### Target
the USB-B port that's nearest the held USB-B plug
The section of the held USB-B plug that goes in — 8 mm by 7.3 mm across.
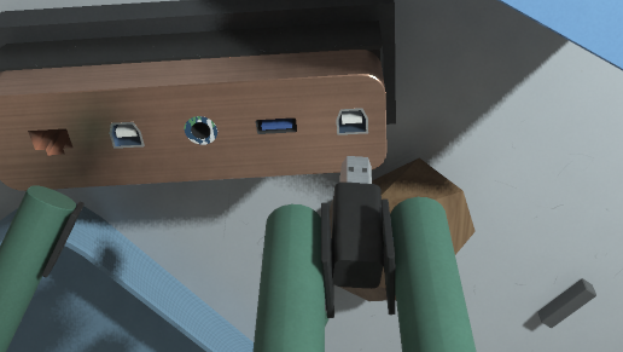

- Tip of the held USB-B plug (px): (356, 166)
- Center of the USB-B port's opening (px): (352, 121)
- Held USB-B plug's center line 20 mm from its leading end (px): (356, 218)
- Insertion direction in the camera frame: [-0.02, -0.61, 0.80]
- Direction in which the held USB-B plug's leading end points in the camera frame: [0.00, -0.68, 0.74]
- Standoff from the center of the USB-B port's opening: 33.5 mm
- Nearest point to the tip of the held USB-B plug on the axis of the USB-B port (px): (356, 184)
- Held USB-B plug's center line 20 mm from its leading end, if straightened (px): (359, 212)
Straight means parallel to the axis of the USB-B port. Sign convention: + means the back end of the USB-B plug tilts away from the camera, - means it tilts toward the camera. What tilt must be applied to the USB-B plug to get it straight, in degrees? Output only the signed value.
-5
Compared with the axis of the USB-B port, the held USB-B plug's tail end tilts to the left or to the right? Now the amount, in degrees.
Left, 2 degrees
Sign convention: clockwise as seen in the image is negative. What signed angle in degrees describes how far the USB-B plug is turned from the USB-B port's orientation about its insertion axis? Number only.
-9
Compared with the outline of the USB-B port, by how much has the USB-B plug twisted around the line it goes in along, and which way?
Clockwise, 9°.
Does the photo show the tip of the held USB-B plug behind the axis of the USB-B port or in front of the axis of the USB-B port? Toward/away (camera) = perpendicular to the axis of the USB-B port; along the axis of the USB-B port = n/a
In front
